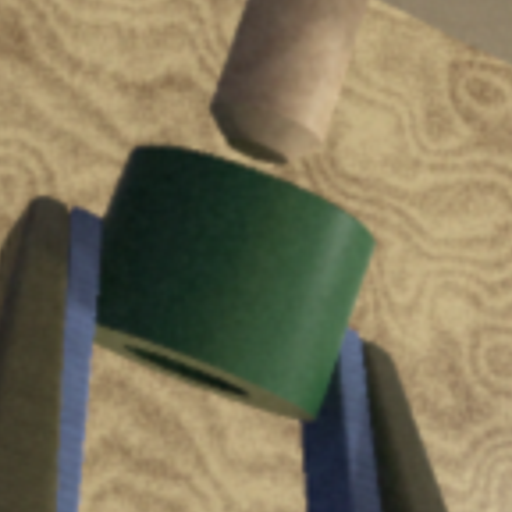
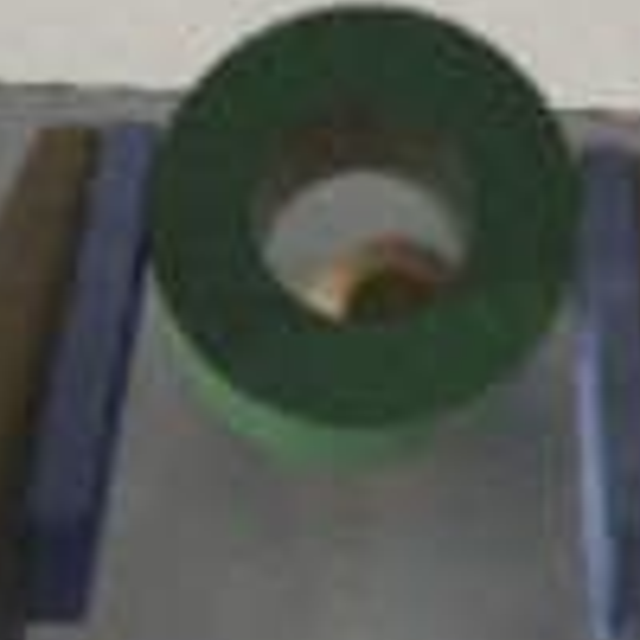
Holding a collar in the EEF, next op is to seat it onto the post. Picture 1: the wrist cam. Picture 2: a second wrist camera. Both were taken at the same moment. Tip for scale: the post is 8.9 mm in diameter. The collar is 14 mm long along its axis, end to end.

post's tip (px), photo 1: (256, 151)
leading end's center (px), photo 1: (252, 196)
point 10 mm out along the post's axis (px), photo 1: (214, 278)
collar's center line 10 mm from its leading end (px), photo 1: (205, 322)
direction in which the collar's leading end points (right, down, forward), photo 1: [0.35, -0.89, 0.30]
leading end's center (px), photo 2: (362, 271)
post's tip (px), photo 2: (390, 317)
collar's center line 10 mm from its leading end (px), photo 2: (364, 228)
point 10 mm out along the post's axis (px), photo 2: (389, 288)
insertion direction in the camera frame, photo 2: [-0.07, 0.28, 0.96]
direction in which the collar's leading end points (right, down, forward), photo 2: [-0.09, 0.33, 0.94]
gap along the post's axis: 2.8 mm
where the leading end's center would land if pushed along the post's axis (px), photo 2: (362, 279)
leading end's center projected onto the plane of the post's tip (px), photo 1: (263, 162)

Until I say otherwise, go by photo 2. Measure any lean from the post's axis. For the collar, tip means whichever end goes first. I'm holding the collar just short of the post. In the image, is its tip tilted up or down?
Down

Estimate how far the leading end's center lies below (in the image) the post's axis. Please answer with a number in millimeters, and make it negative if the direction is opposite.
-1.9

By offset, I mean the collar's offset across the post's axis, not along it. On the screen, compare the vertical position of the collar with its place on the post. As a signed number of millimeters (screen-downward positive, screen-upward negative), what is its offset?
-1.9 mm

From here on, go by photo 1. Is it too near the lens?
No

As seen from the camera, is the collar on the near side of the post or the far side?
far
